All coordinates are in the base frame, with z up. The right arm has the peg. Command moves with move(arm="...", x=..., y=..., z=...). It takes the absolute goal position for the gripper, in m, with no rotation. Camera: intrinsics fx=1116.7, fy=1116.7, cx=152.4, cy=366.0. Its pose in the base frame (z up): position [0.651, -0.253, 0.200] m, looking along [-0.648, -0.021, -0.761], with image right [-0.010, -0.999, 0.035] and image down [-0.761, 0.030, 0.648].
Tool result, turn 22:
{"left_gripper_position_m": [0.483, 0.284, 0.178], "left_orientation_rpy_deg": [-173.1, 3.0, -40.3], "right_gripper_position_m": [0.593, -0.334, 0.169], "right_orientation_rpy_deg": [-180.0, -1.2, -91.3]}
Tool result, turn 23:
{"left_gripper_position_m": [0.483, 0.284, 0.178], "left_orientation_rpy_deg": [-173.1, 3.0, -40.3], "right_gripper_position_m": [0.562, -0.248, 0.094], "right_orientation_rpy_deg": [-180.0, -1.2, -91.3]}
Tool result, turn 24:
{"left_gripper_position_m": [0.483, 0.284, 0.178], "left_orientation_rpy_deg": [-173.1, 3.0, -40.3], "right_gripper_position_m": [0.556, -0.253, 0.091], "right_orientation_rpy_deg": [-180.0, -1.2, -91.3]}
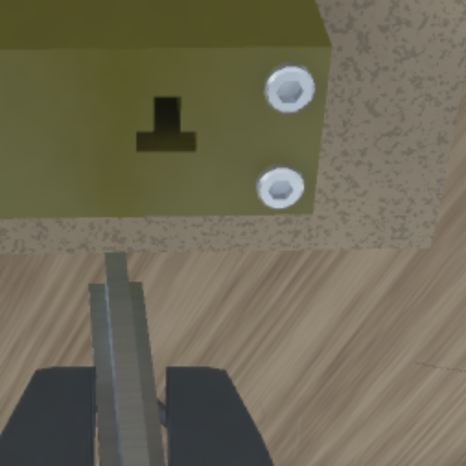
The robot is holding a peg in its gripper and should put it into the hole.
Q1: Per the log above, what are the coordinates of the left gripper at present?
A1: [0.483, 0.284, 0.178]
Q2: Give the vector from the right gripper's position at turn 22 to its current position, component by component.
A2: [-0.037, 0.081, -0.078]
